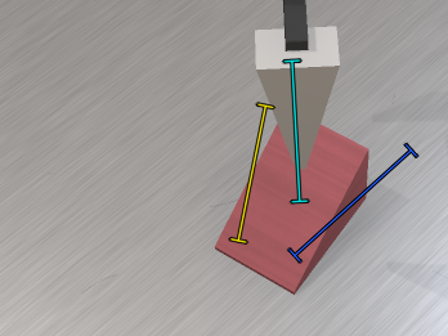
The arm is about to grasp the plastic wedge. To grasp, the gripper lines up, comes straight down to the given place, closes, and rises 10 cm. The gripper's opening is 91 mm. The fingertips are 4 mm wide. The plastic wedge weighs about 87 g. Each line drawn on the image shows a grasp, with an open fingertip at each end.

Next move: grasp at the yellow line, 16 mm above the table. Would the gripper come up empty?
Yes
